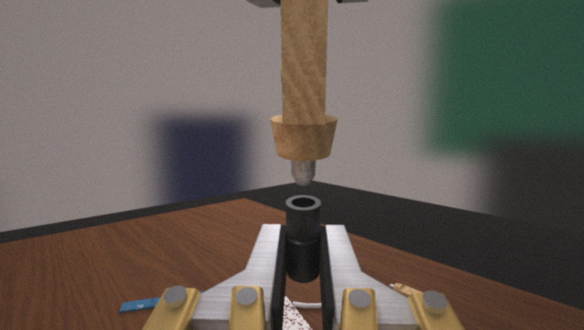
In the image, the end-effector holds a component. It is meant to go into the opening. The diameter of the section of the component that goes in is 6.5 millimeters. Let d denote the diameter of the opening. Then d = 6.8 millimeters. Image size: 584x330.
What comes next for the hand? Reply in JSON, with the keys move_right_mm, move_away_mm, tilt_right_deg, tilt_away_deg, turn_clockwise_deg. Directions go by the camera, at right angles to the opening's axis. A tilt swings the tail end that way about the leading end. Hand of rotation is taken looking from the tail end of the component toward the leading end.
{"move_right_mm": 0.0, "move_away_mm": 0.0, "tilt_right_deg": 0, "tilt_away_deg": 0, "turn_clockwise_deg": 0}
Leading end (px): (303, 183)
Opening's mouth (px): (303, 202)
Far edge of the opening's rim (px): (303, 197)
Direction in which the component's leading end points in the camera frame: [0.01, 0.95, 0.30]
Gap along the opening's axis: 6 mm
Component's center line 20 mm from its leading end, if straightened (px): (303, 109)
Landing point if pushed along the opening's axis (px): (303, 202)
